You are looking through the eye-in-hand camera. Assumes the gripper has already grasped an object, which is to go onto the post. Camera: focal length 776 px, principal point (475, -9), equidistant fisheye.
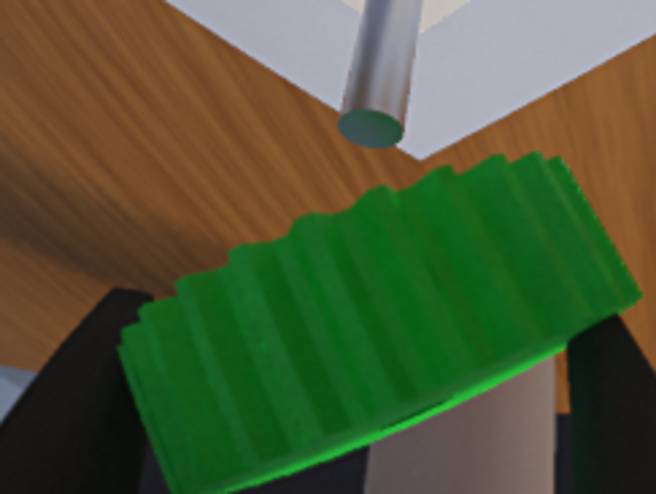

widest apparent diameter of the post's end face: 67 px
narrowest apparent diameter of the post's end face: 38 px

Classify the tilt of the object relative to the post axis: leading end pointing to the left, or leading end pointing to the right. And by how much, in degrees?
left, 32 degrees

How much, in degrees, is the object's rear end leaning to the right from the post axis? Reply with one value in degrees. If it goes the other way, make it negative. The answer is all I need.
+32
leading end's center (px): (352, 279)
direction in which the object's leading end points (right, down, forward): [-0.45, -0.76, 0.47]

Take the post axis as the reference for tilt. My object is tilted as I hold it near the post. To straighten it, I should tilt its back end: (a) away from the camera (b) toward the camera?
b

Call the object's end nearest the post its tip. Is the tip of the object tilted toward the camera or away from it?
toward
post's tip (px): (370, 129)
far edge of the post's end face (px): (367, 147)
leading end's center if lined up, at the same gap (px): (344, 282)
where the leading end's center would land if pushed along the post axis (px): (378, 125)
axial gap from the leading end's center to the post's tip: 19.6 mm
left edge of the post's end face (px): (337, 123)
